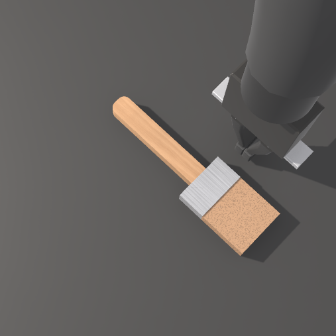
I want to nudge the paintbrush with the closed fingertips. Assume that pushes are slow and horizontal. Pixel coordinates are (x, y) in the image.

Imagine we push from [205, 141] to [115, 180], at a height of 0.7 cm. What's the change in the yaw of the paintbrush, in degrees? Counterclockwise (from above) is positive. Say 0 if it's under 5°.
40
